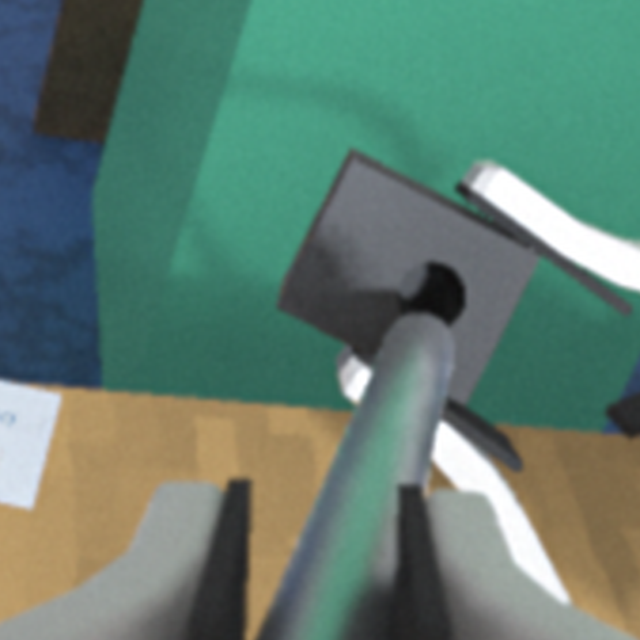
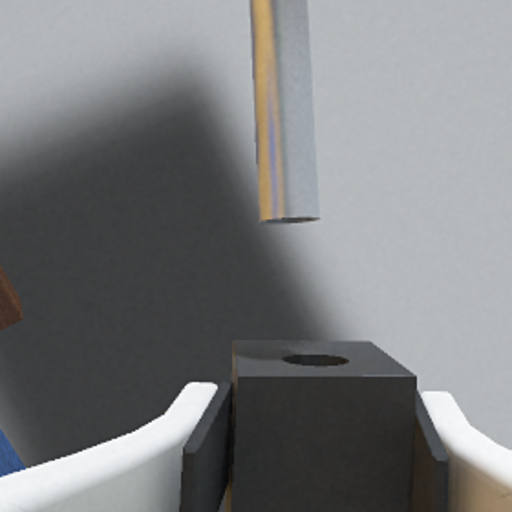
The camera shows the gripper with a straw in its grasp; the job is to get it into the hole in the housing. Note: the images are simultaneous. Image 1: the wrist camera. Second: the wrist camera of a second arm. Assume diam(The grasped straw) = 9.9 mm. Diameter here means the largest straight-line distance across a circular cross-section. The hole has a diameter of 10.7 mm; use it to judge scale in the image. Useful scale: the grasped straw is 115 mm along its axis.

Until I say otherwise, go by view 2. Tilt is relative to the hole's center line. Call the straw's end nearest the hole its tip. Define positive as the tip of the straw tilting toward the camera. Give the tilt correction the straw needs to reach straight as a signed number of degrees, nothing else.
-5
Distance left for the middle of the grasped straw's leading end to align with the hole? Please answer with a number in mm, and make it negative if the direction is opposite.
-5.0
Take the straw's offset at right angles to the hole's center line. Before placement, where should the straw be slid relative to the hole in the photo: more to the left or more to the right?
It should be slid more to the right.
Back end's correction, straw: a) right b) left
a
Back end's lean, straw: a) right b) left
b
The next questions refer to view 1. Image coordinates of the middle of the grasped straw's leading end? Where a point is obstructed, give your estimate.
(419, 349)
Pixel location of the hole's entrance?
(431, 296)
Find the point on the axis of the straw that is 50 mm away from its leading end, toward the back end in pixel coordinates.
(386, 452)
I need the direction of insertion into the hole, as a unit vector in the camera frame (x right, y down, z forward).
[-0.03, 0.03, 1.00]
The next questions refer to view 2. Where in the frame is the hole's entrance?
(315, 360)
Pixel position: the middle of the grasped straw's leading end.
(289, 220)
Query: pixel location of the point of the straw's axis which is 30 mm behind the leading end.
(280, 42)
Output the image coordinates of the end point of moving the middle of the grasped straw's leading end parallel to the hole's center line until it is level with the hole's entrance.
(283, 358)
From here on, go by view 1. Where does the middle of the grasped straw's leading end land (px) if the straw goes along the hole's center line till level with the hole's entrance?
(411, 322)
